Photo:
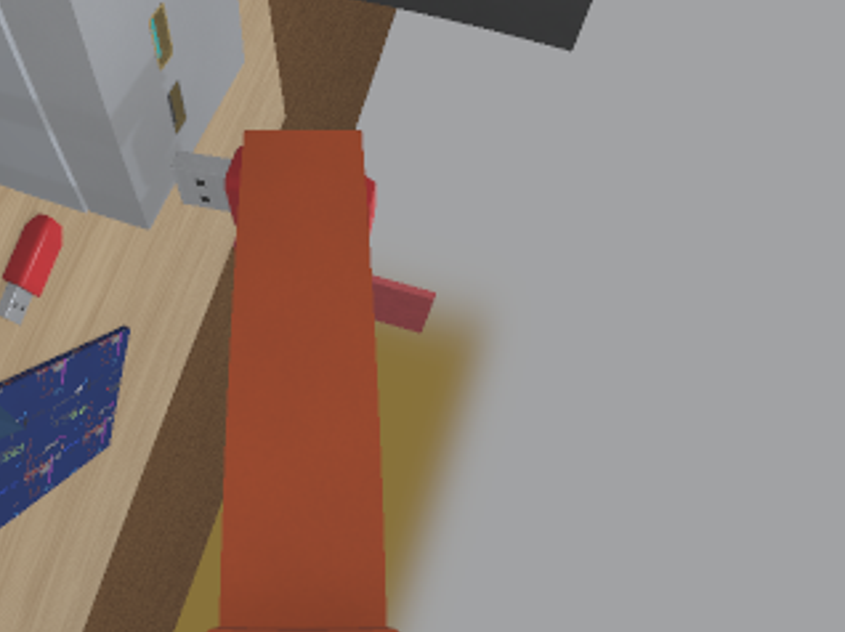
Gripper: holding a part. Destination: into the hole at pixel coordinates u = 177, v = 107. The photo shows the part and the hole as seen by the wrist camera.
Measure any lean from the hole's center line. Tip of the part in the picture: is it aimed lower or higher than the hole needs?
lower
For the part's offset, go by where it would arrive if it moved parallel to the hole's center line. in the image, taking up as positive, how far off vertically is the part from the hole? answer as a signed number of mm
-14.0 mm
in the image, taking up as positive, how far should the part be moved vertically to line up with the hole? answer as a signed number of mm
+14.0 mm
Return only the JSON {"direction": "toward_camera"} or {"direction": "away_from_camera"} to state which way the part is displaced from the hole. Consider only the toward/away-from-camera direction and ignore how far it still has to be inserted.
{"direction": "toward_camera"}
